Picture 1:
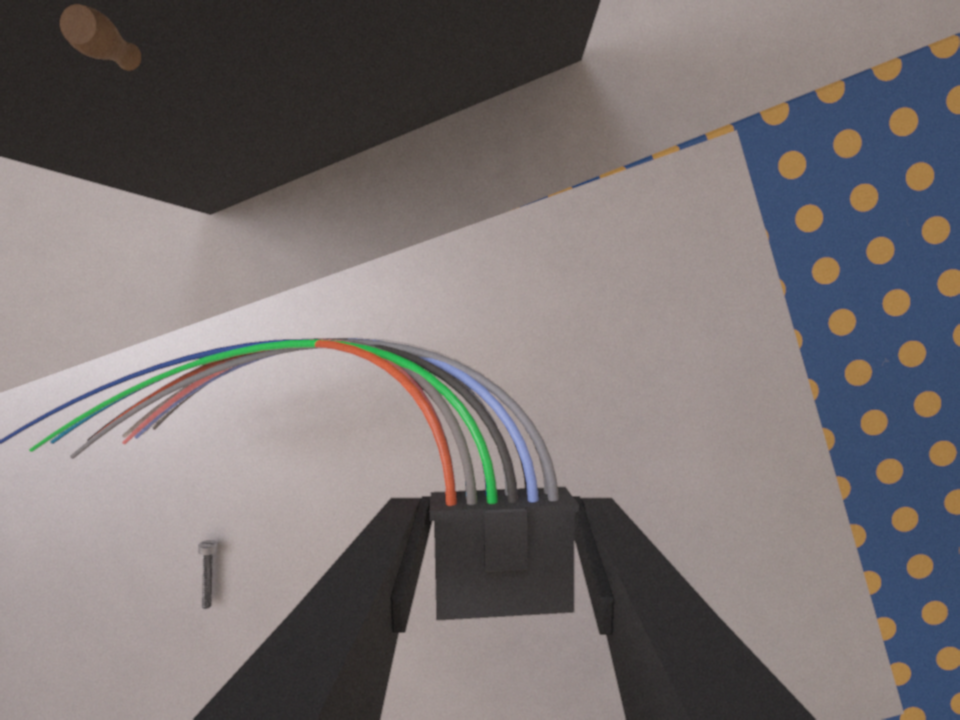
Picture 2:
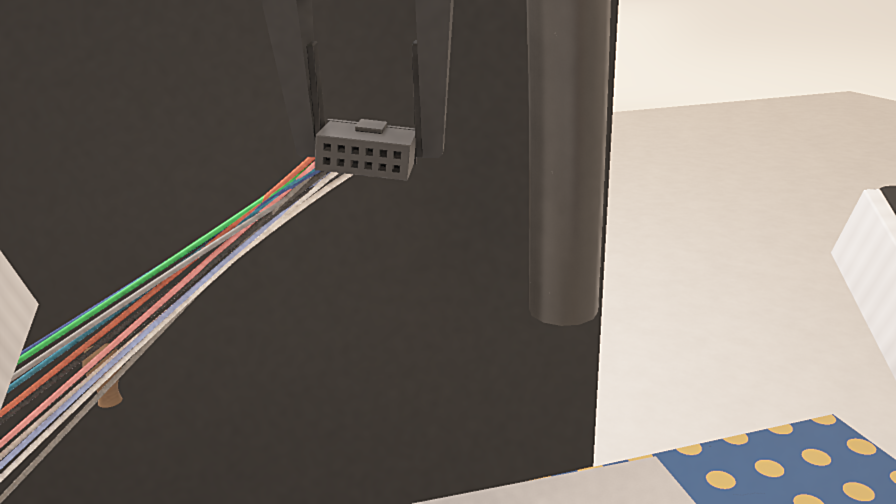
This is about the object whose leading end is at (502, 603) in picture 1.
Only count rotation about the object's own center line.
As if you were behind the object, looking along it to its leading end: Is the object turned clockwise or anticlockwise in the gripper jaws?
Anticlockwise

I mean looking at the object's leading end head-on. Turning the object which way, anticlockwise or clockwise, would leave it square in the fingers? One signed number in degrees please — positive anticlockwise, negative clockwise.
6.4

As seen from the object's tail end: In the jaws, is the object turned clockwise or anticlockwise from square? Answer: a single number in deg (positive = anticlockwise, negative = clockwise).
6.4

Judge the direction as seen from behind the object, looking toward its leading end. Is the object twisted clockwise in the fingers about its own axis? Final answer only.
No
